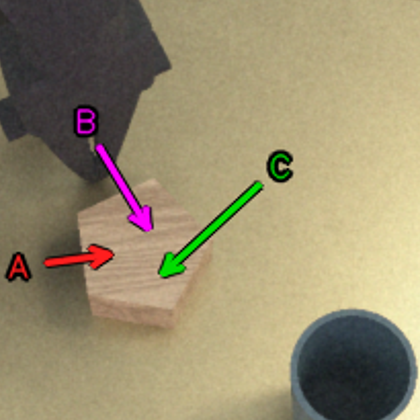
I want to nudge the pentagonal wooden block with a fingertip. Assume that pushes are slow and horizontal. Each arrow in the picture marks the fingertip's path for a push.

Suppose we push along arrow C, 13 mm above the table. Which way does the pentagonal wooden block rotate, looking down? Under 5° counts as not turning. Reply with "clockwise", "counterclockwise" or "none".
clockwise
